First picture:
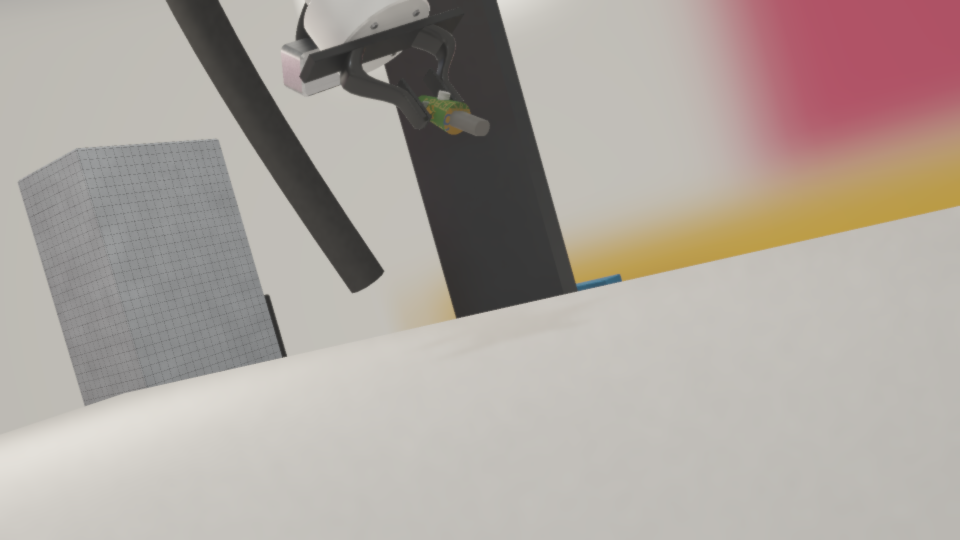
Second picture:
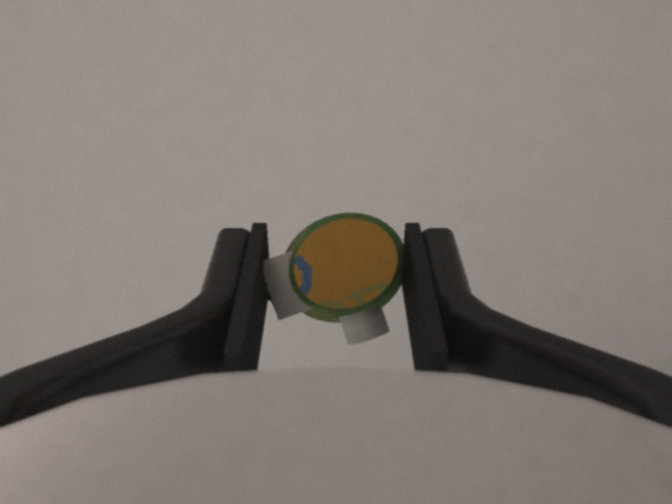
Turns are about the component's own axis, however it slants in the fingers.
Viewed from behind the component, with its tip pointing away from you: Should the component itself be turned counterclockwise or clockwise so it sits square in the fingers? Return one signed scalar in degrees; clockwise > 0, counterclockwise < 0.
19
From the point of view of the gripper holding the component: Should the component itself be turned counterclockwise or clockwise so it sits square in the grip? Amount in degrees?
19° clockwise
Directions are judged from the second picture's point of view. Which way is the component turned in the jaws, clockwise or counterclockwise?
counterclockwise
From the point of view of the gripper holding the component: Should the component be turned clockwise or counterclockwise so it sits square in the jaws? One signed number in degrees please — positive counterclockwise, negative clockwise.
-19
